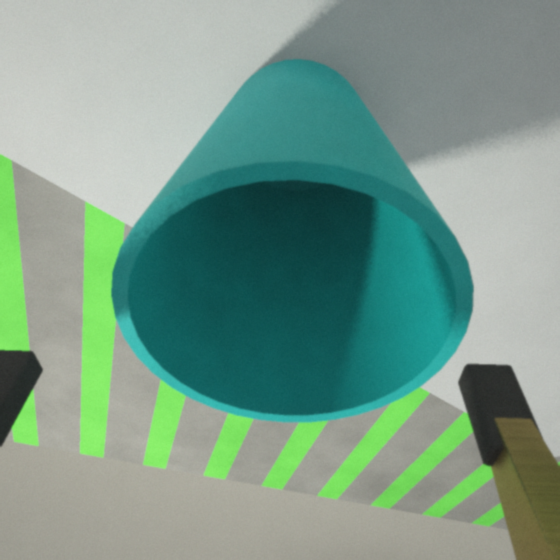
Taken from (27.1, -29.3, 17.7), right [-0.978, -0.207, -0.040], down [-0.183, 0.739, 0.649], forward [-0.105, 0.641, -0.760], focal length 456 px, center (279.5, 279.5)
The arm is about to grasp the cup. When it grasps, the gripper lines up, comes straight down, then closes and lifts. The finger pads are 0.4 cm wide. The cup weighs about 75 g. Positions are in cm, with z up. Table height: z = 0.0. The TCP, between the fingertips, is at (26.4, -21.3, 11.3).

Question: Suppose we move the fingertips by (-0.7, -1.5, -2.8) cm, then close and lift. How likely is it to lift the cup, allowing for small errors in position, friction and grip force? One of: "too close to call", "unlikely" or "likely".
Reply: likely
